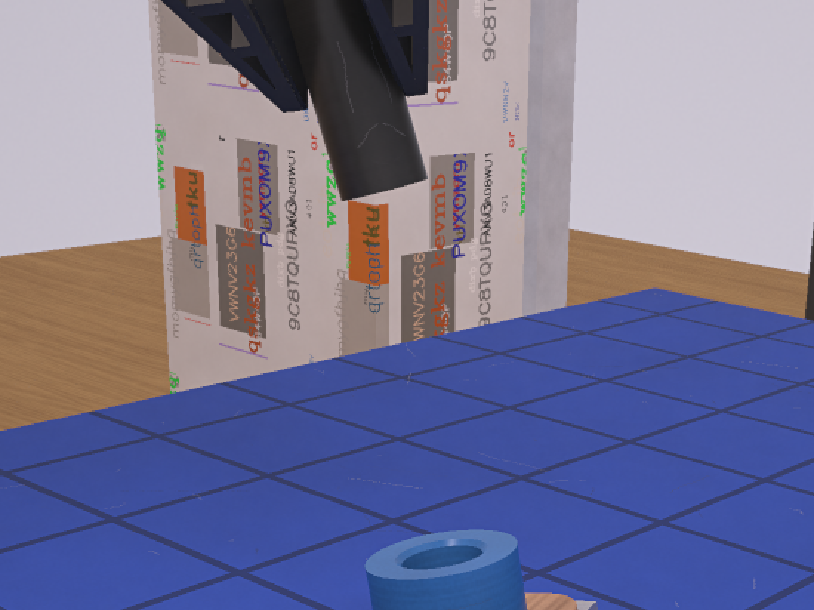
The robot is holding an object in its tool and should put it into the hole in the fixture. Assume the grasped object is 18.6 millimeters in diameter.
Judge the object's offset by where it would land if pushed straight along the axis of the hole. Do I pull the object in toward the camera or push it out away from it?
Push it out away from the camera, 8.5 mm.
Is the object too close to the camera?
Yes.
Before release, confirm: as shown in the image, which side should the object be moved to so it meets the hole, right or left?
Left
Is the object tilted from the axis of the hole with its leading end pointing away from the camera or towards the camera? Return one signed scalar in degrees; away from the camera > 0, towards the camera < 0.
-1.6
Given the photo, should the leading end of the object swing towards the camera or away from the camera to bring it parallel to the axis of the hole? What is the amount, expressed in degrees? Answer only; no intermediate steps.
1.6° away
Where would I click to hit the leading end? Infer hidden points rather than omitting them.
(384, 189)
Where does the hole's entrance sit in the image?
(441, 553)
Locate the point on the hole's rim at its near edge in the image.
(443, 565)
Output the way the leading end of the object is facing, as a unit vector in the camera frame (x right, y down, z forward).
[0.24, 0.93, 0.27]
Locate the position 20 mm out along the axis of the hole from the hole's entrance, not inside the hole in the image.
(427, 469)
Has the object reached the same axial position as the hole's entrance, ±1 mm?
No
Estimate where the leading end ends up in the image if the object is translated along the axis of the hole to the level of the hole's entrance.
(446, 563)
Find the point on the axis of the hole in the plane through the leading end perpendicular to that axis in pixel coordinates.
(381, 188)
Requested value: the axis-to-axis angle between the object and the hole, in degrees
7.0
